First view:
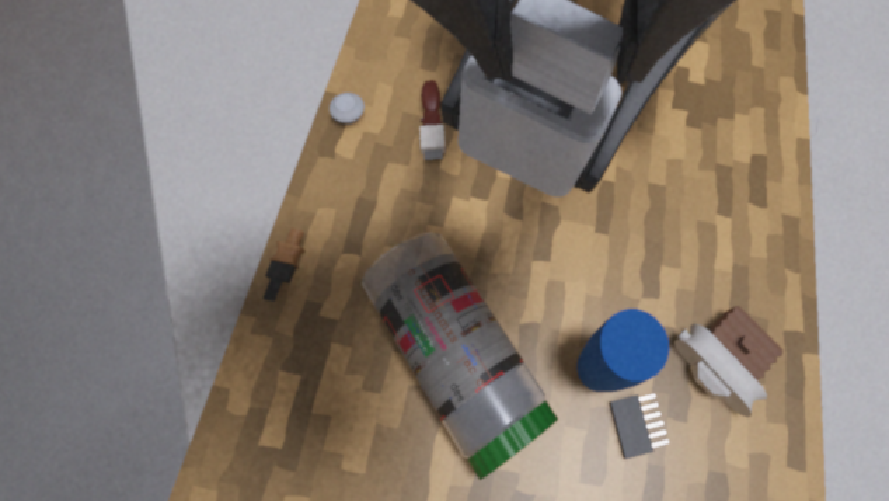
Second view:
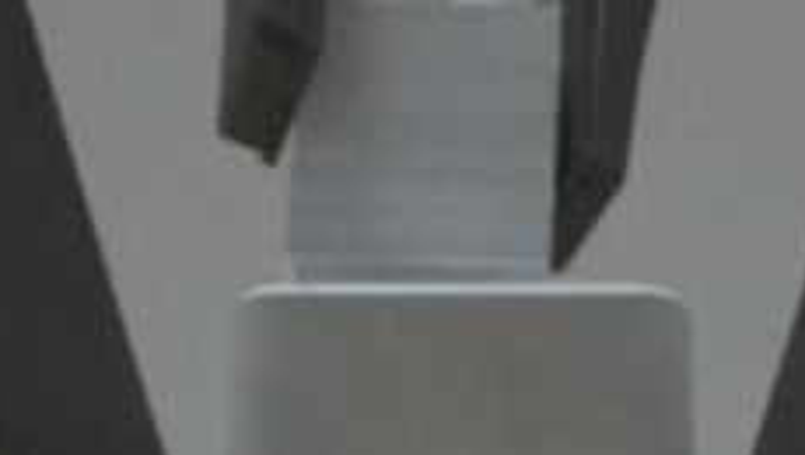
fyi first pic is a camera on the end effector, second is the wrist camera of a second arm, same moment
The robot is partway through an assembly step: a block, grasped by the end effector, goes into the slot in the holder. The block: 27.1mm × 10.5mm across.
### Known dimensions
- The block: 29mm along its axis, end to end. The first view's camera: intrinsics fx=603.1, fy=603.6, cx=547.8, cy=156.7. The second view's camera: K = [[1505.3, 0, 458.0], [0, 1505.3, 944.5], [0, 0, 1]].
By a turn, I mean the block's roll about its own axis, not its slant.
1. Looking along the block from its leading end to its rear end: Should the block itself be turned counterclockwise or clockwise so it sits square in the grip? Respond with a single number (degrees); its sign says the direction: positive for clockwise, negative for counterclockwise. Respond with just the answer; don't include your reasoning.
+25
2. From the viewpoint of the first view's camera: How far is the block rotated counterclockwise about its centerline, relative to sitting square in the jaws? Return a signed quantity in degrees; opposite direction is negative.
-25
